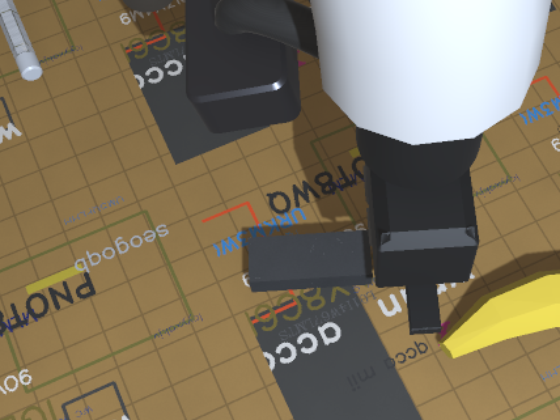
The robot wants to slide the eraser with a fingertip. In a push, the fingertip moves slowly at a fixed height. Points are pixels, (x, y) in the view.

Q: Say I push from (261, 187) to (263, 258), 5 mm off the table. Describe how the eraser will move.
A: It slides, and turns counterclockwise by about 25° (seen from above).
